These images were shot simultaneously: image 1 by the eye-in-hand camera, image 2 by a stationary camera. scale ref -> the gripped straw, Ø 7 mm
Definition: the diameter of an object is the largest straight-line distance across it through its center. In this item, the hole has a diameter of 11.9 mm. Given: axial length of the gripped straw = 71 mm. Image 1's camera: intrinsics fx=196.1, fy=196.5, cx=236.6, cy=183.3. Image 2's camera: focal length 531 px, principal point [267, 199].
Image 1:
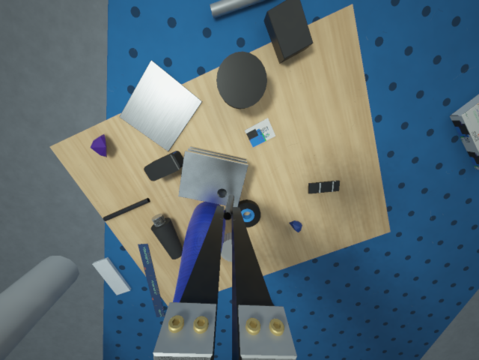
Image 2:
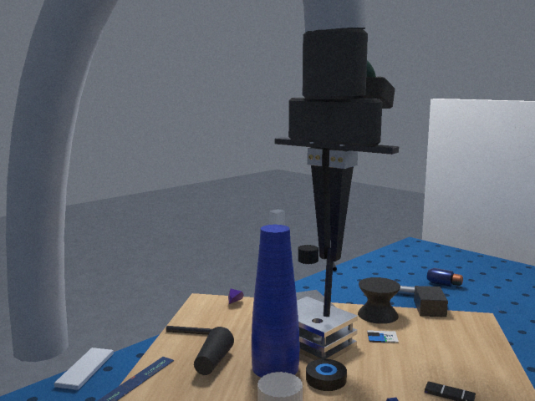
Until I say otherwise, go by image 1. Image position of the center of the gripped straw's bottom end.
[231, 197]
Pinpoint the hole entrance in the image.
[222, 193]
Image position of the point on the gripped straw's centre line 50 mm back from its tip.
[228, 209]
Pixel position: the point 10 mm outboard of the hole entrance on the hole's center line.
[221, 196]
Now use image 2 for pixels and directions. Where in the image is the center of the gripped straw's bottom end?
[326, 316]
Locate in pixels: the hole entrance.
[317, 320]
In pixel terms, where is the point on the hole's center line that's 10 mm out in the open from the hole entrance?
[317, 311]
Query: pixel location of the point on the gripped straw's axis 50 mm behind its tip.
[329, 268]
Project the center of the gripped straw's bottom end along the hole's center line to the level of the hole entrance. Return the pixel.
[326, 323]
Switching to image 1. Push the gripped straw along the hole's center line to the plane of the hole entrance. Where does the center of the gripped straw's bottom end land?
[231, 194]
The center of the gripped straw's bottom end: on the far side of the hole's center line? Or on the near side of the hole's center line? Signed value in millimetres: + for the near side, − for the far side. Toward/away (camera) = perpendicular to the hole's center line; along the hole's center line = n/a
-1
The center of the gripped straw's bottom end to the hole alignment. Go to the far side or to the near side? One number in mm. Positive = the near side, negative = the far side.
+1
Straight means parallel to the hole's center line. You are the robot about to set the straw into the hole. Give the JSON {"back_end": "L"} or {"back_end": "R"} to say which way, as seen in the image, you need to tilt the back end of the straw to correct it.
{"back_end": "R"}
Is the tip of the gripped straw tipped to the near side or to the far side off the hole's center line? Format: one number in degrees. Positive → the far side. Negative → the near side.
+11
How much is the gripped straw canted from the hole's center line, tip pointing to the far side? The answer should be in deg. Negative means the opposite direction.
+11
